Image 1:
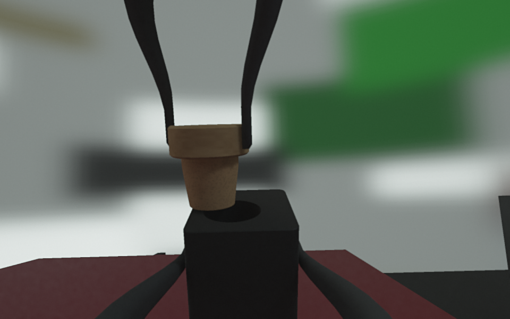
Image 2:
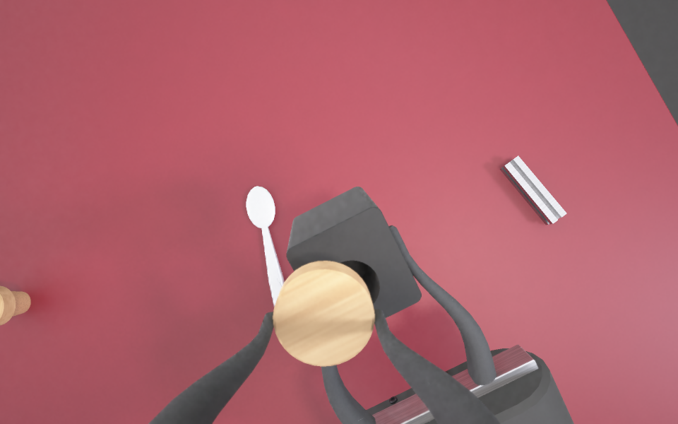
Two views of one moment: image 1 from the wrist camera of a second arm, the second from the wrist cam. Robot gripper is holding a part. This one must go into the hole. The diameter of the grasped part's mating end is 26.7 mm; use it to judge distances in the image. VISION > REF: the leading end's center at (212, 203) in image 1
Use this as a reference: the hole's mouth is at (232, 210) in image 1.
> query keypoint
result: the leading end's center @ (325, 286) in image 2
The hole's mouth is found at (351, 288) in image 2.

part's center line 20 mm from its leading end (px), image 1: (210, 162)
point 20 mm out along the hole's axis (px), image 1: (231, 168)
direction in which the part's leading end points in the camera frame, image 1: [0.02, 0.99, 0.14]
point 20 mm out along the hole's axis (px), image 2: (355, 306)
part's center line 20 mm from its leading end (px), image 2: (324, 302)
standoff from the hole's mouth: 1 mm
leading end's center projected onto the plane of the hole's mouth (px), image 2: (325, 285)
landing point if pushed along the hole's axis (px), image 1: (212, 205)
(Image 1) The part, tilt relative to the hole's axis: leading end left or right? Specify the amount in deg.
0°
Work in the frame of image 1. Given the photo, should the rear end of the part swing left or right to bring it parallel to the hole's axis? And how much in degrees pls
0°
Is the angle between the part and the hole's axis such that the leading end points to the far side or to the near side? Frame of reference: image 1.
near side
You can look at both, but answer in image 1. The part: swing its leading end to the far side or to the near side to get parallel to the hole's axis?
far side
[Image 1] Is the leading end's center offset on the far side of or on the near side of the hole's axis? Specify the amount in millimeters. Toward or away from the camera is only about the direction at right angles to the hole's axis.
far side, 8 mm
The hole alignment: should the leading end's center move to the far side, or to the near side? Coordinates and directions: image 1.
near side
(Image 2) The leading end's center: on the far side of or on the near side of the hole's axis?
near side
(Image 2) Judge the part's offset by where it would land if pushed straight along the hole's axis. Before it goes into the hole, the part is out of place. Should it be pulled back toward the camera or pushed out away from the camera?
Pushed out
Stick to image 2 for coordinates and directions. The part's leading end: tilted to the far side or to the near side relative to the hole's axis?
far side
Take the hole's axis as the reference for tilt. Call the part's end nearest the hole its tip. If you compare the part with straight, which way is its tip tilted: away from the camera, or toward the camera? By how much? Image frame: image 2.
Away from the camera, 4 degrees
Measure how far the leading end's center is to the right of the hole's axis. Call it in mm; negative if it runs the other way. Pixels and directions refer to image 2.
-12
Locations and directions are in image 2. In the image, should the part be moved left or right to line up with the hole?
Right
